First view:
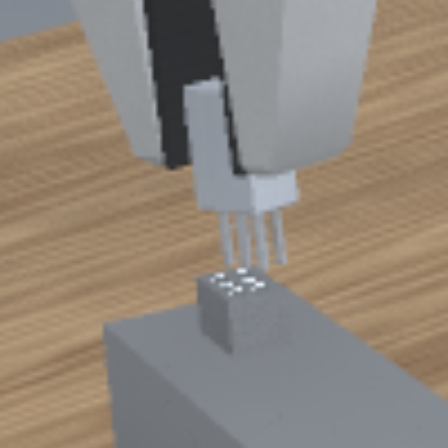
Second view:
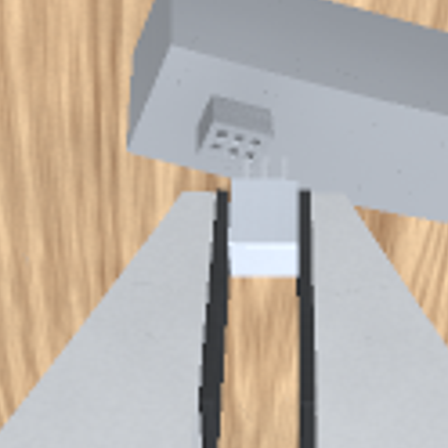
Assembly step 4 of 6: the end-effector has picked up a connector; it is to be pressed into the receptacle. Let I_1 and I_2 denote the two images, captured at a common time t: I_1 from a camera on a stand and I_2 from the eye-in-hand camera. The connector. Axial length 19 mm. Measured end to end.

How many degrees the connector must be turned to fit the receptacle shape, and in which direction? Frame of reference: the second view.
21.3° clockwise
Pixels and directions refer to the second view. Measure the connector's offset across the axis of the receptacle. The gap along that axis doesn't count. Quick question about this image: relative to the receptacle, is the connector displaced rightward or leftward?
It's displaced rightward.
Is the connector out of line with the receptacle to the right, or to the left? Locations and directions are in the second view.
right
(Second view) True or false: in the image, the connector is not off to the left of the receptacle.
True
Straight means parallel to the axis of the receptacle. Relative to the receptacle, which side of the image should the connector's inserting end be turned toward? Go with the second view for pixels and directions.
Left
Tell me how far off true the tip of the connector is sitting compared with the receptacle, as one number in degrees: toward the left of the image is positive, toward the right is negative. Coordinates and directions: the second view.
-5.1°
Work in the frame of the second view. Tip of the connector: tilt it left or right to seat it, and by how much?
Left by 5.1°
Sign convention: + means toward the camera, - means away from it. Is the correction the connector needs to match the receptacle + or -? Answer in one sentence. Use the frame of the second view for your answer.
The correction is +.
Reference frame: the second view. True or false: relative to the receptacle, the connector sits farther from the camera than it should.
True
